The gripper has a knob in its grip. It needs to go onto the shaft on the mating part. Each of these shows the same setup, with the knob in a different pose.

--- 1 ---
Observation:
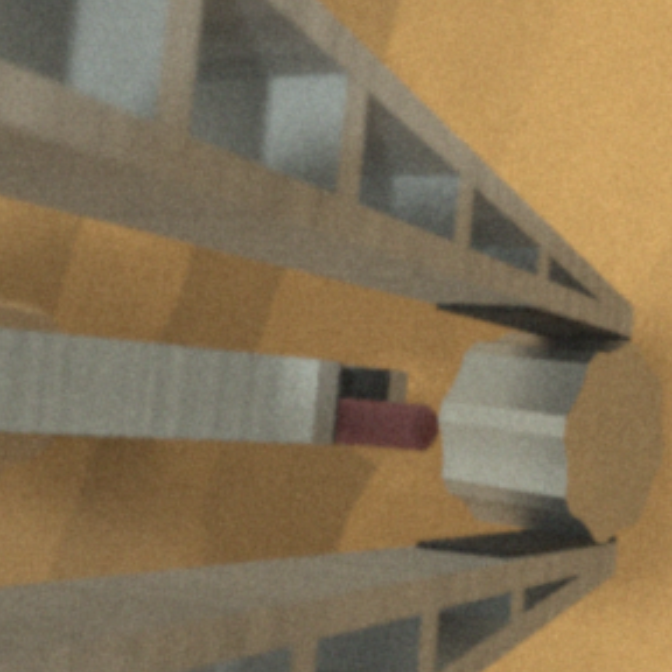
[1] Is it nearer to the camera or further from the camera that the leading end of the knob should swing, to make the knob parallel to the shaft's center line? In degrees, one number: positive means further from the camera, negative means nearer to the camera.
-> -10

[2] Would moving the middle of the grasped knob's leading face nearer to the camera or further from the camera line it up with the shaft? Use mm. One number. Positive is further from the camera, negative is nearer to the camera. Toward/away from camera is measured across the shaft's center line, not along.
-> 1.2

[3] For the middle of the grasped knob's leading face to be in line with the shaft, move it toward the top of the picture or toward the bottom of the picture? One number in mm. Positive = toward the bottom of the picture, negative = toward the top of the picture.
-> 0.9
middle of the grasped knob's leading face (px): (495,425)
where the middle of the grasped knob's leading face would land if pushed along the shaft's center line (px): (427,420)
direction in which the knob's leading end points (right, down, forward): [-0.84, -0.06, 0.54]
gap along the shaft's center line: 9.1 mm

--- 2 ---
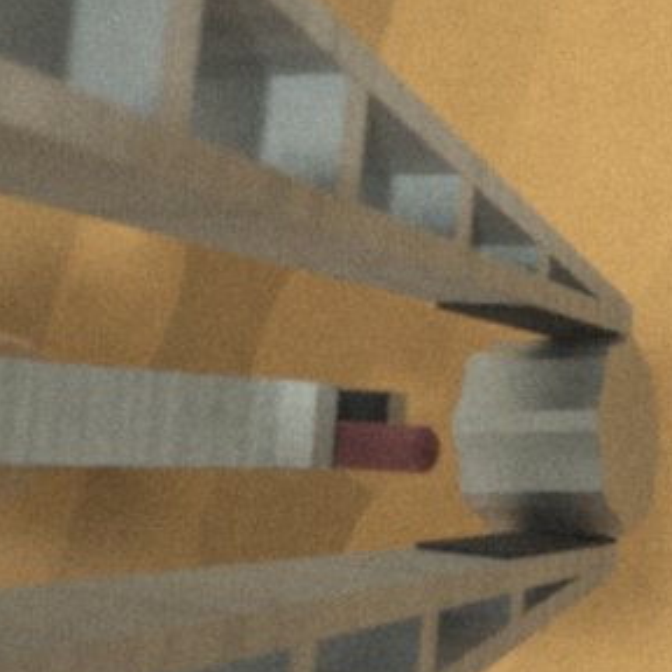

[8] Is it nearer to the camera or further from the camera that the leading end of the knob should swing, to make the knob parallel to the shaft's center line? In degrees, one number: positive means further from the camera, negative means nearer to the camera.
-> 1

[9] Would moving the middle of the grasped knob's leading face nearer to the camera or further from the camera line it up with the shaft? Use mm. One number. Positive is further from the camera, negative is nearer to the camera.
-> 1.2

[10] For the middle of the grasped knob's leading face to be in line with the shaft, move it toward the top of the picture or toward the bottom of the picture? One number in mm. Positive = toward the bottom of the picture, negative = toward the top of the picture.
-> 1.9
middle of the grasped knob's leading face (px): (493,436)
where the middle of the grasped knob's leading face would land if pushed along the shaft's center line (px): (428,433)
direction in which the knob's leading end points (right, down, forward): [-0.94, 0.06, 0.35]
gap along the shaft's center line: 8.4 mm

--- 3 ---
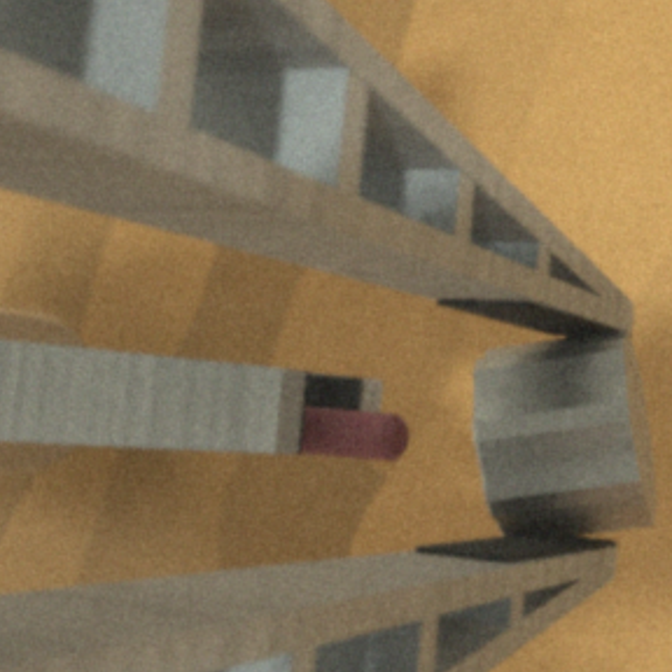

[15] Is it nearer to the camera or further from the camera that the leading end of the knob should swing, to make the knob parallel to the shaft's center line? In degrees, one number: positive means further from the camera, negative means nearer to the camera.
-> 16

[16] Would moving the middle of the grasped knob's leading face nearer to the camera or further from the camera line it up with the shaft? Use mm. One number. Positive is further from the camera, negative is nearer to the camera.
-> 0.1

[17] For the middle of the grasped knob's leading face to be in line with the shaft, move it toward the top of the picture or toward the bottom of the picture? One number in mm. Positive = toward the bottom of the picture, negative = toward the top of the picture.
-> 0.0
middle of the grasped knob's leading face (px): (496,446)
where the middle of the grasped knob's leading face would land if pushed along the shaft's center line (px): (399,438)
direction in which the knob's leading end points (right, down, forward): [-0.98, 0.15, 0.13]
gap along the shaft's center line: 12.9 mm
